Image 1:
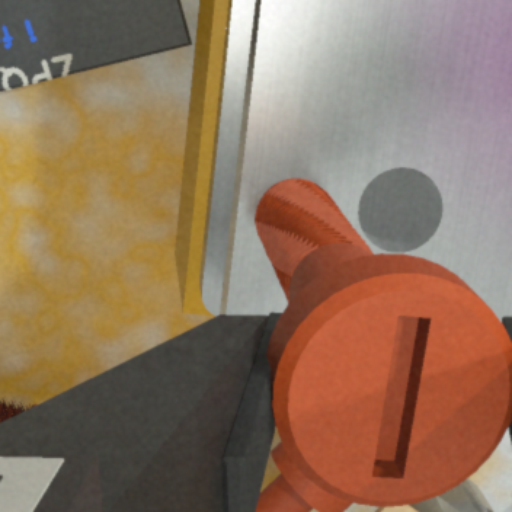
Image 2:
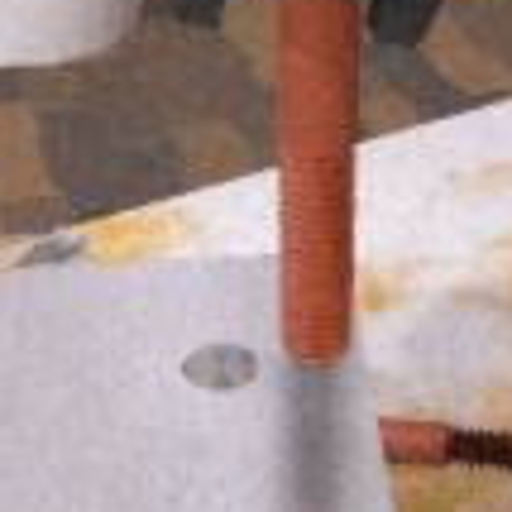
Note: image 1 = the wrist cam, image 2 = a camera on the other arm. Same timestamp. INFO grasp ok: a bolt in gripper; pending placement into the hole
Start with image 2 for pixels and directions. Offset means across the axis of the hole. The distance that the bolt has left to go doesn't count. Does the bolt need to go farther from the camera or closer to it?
Closer to the camera, by 2.5 mm.
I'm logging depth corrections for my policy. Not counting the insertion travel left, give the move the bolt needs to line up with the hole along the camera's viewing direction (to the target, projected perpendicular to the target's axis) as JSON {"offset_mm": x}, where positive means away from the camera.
{"offset_mm": -2.5}
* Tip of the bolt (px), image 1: [295, 217]
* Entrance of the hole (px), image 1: [400, 210]
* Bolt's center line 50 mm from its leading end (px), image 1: [376, 357]
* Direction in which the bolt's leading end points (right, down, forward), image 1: [-0.21, -0.35, 0.91]
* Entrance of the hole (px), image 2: [221, 366]
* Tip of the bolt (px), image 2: [316, 343]
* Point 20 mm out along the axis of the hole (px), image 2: [214, 240]
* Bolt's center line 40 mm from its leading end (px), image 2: [318, 64]
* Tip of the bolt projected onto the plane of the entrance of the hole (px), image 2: [315, 353]
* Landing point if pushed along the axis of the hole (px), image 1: [293, 213]
